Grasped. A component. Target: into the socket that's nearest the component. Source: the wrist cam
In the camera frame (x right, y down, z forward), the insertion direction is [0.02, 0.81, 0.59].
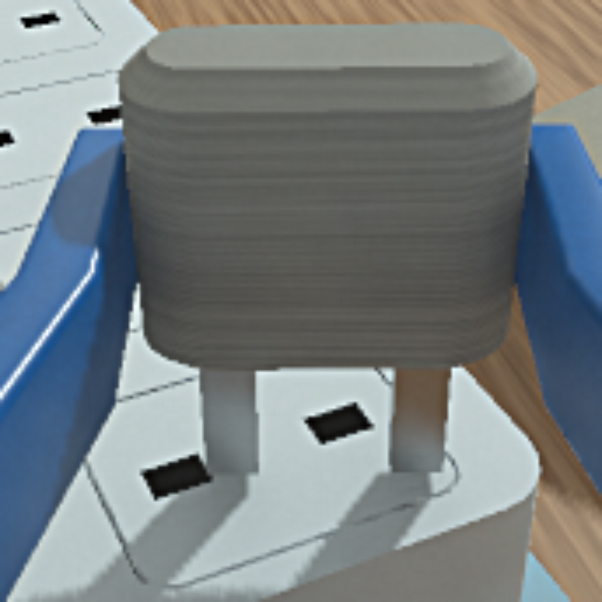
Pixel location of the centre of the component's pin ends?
(323, 464)

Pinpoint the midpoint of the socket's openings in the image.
(259, 449)

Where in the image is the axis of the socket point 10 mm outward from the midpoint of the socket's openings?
(257, 387)

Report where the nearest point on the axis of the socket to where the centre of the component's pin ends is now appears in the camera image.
(259, 441)

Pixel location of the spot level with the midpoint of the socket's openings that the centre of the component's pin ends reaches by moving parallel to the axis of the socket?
(323, 472)

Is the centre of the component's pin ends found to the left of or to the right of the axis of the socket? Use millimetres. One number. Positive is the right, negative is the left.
+7.8

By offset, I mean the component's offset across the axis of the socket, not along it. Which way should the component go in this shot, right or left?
It should go left.

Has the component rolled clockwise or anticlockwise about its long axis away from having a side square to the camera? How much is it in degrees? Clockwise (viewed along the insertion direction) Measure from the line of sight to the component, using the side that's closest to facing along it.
1° anticlockwise

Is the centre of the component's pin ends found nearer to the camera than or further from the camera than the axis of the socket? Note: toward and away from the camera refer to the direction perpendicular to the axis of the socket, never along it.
Nearer

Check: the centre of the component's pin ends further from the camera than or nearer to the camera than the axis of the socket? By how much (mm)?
4.2 mm nearer

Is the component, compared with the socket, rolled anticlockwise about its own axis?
No

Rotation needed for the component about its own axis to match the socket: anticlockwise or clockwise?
Anticlockwise
